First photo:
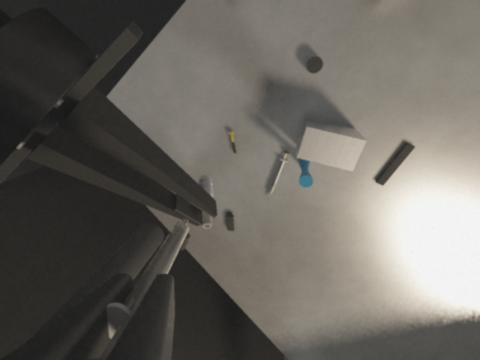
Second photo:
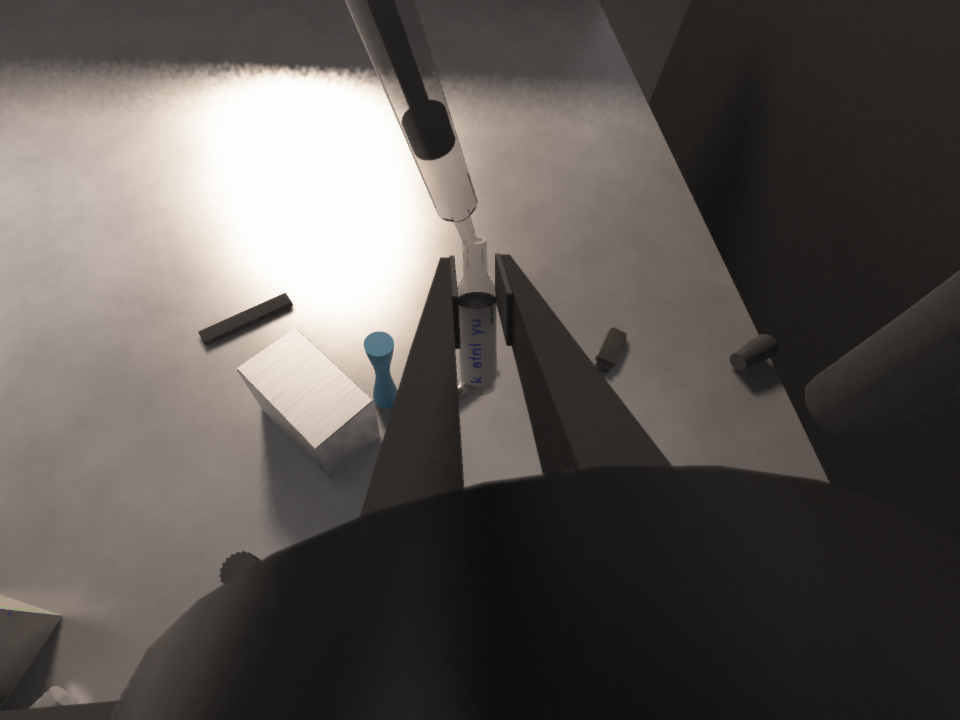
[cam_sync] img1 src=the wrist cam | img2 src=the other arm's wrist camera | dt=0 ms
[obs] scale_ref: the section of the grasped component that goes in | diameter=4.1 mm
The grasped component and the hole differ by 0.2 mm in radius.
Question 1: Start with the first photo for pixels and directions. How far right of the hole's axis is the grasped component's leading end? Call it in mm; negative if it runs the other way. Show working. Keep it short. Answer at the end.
Tip at (185, 220), hole at (207, 226)
Gap along the axis ≈ 8.4 mm
Pushed straight in, it lands at (186, 210)
Its miss has a component of 20.8 px left
Scale that way ≈ 1.37 px/mm
Offset = 20.8 / 1.37 = 15.2 mm
Answer: -15.2

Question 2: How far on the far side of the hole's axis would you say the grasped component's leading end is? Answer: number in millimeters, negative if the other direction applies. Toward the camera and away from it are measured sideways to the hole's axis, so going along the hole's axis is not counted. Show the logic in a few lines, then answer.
The first photo: tip at (185, 220), hole at (207, 226)
The second photo: tip at (469, 240), hole at (474, 239)
Let g be the gap along the axis, d the offset away from the first photo's camera, and s the offset to the right in the first photo
s ≈ -15.3 mm
In the first photo it looks -4.8 mm out along the axis: 0.83 g + 0.55 d + 0.03 s = -4.8
In the second photo it looks -1.1 mm across the axis (right is positive): 0.63 d - 0.78 s = -1.1
Solving: g = 8.5 mm, d = -20.7 mm
Answer: -20.7

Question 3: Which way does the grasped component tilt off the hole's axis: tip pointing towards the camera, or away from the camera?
away

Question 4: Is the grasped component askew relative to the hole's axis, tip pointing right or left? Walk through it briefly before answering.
Tip at (185, 220)
50 mm back along its center line: (162, 261)
If it were straight, that would be at (183, 299)
The difference has a component of 17.6 px left
At about 2.08 px/mm, that's 17.6 / 2.08 = 8.5 mm
Its tail end leans asin(8.5 / 50) = 10° that way, so its tip points right
Answer: right
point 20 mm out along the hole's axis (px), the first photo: (208, 249)
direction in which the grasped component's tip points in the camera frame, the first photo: [0.00, -0.18, 0.98]
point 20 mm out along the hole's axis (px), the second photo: (472, 166)
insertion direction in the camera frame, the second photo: [0.02, 0.85, 0.53]
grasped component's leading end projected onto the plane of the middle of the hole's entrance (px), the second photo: (471, 273)

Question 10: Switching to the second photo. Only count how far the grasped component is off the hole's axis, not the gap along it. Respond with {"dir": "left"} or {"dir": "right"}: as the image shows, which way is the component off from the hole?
{"dir": "left"}
